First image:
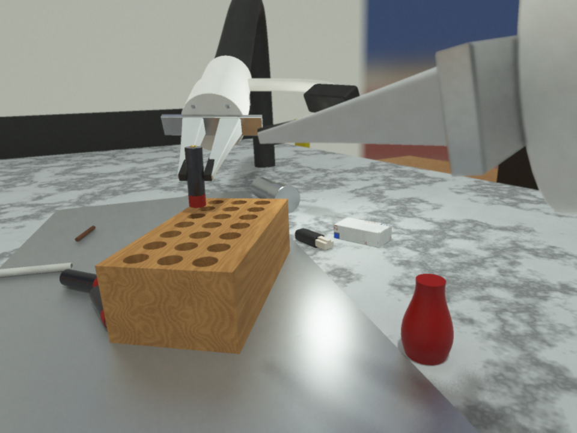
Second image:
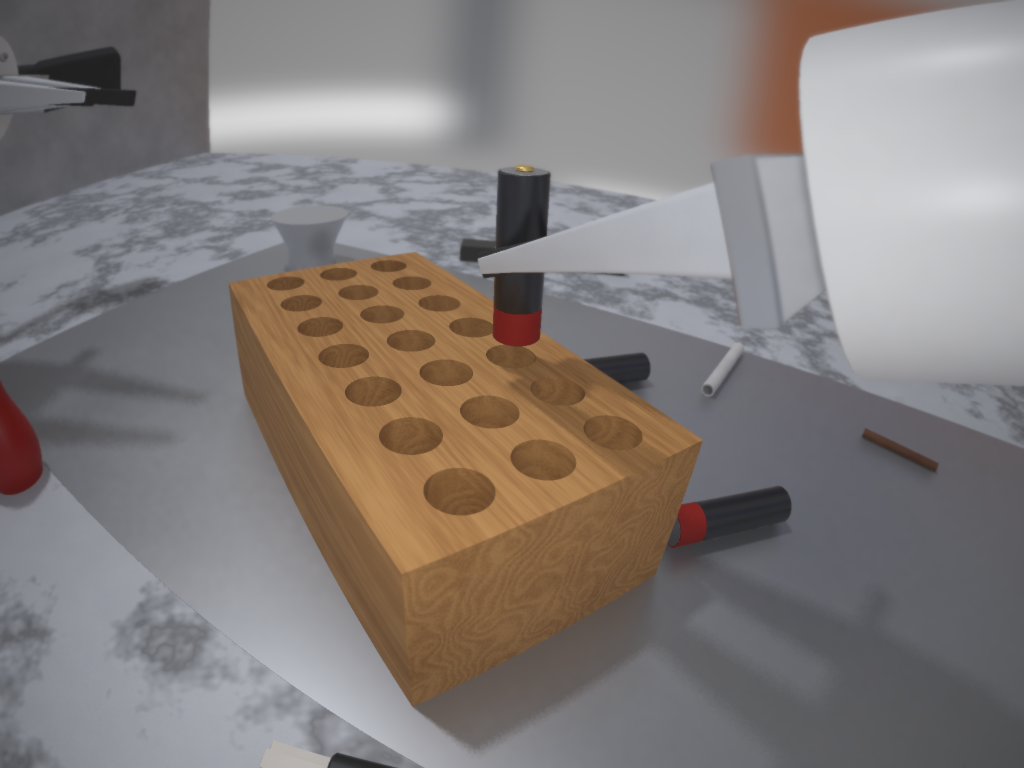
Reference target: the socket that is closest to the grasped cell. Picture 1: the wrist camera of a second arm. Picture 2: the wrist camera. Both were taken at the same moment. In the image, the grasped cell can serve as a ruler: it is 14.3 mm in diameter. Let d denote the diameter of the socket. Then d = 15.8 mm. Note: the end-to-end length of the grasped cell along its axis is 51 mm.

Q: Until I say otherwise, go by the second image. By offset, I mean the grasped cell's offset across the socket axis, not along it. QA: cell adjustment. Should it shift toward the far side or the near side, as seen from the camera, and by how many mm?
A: Far side, 2.9 mm
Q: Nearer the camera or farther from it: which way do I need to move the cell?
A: Farther from it.
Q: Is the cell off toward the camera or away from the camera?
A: toward the camera
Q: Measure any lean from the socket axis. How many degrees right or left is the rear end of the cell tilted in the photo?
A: 3° left.
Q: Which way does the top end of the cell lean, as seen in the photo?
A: Left
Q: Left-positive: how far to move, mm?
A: 1.0 mm
